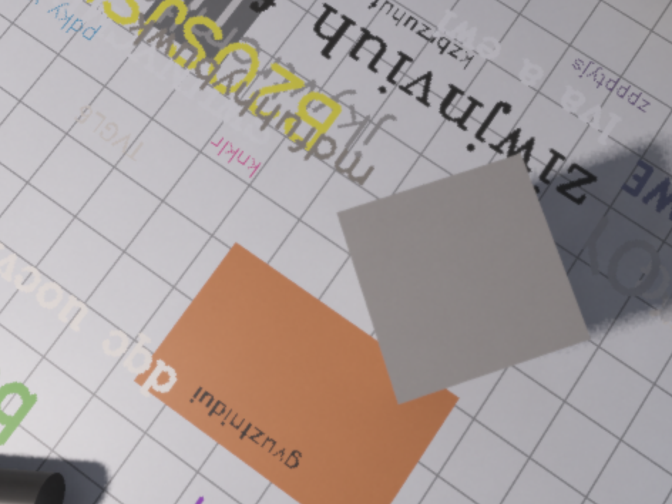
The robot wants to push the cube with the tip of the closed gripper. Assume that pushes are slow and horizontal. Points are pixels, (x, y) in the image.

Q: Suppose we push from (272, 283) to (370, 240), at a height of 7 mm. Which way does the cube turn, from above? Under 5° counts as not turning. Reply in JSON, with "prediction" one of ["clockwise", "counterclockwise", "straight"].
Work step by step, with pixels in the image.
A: In the image, it goes mostly right.
The center of mass is at (451, 283). Projected to the push's height, it's at (445, 288).
The push's line passes above the center of mass.
Pushing right, above the center of mass, turns it clockwise.
Answer: {"prediction": "clockwise"}
